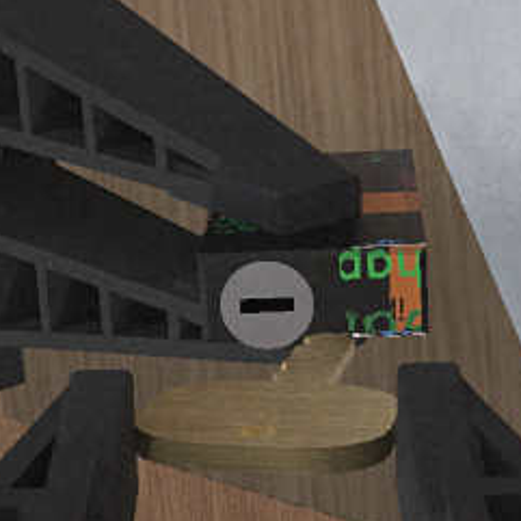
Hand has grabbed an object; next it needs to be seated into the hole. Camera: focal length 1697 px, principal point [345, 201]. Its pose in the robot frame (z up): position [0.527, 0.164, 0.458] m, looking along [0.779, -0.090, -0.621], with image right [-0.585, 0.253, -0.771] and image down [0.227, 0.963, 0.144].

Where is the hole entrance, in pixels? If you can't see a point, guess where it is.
[267, 305]
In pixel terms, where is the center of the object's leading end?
[330, 340]
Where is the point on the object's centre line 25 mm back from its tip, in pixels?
[299, 383]
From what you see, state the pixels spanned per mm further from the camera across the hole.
6.5
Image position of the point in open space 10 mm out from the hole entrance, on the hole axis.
[263, 330]
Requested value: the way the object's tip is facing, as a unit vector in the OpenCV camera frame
[0.14, -0.13, 0.98]
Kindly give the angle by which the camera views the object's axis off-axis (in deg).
15
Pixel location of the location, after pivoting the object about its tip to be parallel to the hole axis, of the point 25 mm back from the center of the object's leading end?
[329, 415]
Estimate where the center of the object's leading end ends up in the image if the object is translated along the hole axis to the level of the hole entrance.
[331, 301]
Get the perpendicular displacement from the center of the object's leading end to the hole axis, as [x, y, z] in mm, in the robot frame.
[5.6, -1.9, 7.1]
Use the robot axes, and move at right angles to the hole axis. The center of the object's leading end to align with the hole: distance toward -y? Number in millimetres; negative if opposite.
1.9
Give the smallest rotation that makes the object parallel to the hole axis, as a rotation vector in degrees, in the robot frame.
[-9, -5, -7]
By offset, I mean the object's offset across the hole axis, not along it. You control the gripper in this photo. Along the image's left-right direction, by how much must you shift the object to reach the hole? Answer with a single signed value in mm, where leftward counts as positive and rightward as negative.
+9.2 mm
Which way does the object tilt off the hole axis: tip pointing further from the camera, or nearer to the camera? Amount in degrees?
8° further
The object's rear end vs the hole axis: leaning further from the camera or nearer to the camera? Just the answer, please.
nearer
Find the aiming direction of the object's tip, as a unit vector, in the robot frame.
[0.65, -0.18, -0.74]
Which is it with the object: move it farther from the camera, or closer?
Move it farther from the camera, 1.2 mm.
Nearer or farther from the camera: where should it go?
farther
